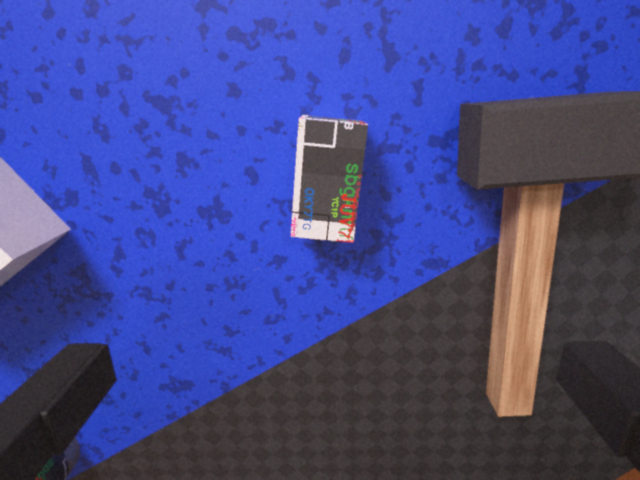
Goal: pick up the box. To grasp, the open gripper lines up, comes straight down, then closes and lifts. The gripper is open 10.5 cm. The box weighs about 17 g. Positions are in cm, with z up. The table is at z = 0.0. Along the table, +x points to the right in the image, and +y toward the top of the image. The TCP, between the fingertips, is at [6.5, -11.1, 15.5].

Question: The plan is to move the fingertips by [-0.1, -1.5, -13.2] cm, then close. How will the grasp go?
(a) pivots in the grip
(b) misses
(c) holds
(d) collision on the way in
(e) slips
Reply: c
